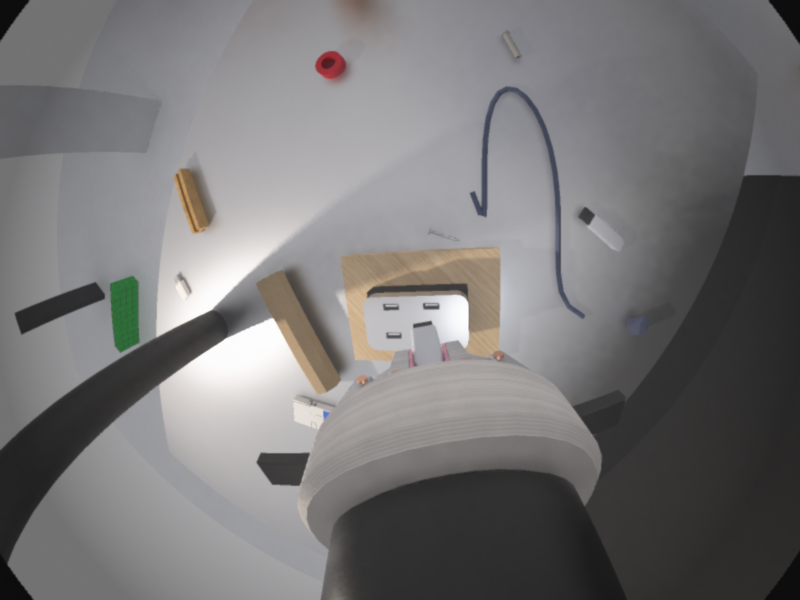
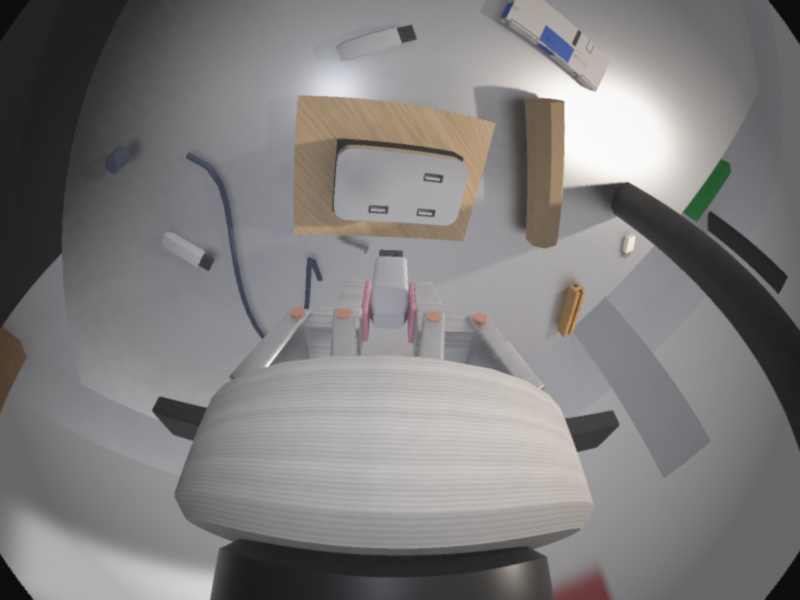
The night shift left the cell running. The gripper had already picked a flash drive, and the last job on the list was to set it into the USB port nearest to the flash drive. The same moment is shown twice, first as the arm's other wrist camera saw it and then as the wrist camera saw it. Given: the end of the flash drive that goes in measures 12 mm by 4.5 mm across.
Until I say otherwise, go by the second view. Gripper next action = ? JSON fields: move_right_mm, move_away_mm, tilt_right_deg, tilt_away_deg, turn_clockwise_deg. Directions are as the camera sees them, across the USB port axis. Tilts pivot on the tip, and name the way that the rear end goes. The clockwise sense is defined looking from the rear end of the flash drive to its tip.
{"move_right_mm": 1.5, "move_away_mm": -3.6, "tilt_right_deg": 9, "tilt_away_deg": 7, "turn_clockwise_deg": 6}
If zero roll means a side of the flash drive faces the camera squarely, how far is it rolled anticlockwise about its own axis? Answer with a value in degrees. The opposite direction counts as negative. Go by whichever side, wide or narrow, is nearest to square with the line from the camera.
0
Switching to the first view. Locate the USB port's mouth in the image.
[431, 306]
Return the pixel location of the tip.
[422, 325]
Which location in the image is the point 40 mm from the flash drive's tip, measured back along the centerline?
[428, 357]
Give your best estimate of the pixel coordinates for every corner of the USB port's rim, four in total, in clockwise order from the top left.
[423, 303], [439, 302], [439, 309], [423, 309]
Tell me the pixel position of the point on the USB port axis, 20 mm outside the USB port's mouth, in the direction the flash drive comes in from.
[428, 314]
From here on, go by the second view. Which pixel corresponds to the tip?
[391, 253]
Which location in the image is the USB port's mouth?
[378, 209]
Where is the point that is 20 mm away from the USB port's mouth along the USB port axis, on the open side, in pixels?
[383, 222]
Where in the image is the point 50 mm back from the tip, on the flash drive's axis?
[388, 315]
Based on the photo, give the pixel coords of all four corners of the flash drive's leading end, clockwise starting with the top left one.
[379, 249], [402, 250], [402, 257], [379, 257]
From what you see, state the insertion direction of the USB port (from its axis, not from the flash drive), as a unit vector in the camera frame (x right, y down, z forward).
[-0.19, -0.63, 0.75]
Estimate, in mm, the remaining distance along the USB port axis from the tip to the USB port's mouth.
49.9 mm
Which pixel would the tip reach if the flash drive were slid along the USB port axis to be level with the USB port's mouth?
[377, 214]
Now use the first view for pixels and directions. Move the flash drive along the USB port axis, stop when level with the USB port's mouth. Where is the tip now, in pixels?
[430, 301]
